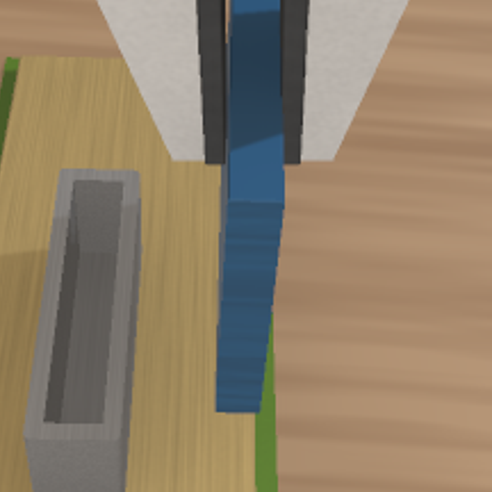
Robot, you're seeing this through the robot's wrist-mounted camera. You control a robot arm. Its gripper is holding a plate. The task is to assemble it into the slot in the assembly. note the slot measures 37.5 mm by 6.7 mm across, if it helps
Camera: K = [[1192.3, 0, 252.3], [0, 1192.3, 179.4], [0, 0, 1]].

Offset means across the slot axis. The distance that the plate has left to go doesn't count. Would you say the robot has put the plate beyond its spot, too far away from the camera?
No

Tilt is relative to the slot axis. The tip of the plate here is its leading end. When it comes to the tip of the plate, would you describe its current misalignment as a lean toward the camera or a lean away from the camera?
Away

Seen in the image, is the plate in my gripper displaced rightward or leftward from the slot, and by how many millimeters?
Rightward, 18.6 mm
